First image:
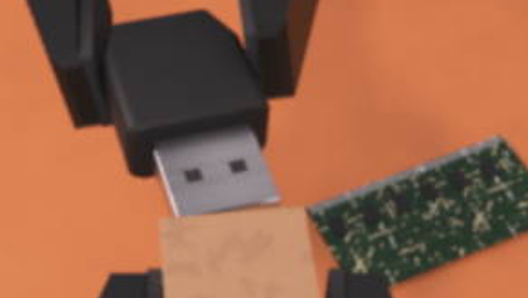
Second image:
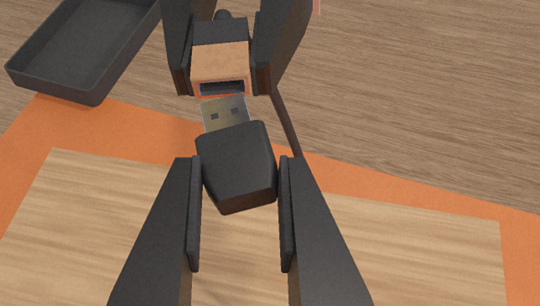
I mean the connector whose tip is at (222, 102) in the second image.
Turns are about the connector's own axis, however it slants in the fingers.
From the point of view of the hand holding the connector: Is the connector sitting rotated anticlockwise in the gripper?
Yes
